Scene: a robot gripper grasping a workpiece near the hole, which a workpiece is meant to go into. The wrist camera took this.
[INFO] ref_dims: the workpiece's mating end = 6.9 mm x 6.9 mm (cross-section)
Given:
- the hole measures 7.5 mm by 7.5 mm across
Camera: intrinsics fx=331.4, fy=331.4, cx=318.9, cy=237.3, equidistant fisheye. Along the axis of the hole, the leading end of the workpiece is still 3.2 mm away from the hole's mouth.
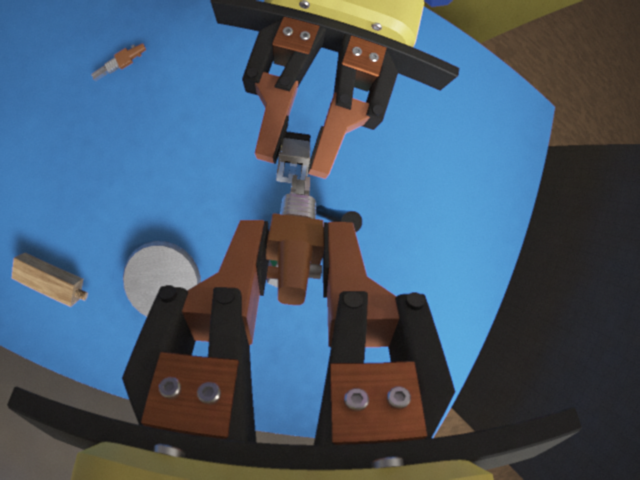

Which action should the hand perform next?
Move the workpiece 4 mm to the left and 4 mm toward the viewer. Then slide it straight in.

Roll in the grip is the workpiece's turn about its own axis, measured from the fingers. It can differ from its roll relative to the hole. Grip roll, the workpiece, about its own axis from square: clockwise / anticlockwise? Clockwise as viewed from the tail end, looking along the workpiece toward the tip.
Clockwise
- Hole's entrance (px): (292, 170)
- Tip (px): (300, 183)
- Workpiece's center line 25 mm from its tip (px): (297, 218)
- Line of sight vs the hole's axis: 27°
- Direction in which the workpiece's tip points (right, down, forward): [-0.01, -0.62, 0.78]
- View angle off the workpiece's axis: 29°
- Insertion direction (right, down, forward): [-0.01, -0.62, 0.78]
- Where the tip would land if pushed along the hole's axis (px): (300, 179)
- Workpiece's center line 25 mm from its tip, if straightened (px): (297, 218)
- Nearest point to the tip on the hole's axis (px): (292, 173)
